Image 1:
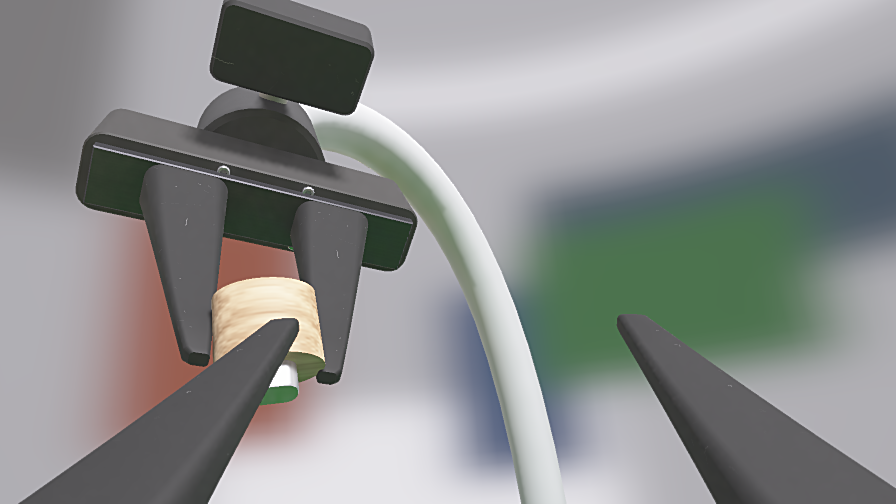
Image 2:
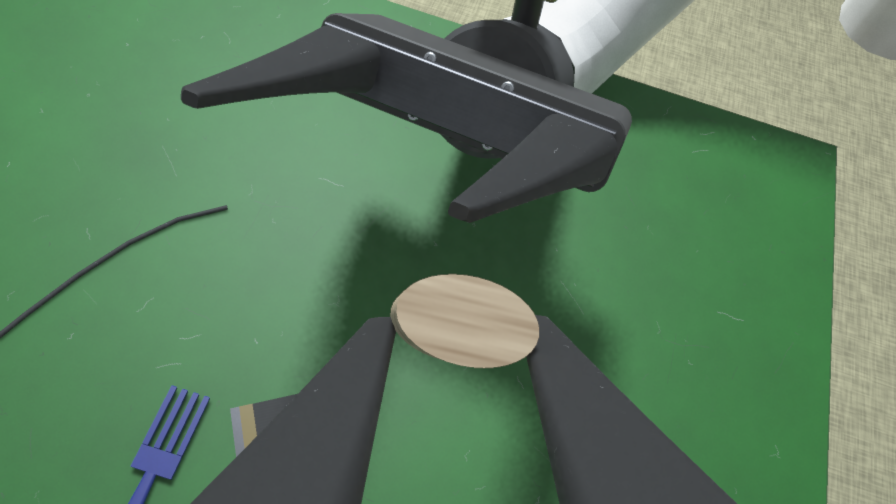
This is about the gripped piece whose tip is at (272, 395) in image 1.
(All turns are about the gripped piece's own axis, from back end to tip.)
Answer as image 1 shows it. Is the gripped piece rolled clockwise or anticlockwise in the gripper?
anticlockwise
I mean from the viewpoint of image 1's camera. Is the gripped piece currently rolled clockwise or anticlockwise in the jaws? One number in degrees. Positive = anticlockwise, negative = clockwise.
13
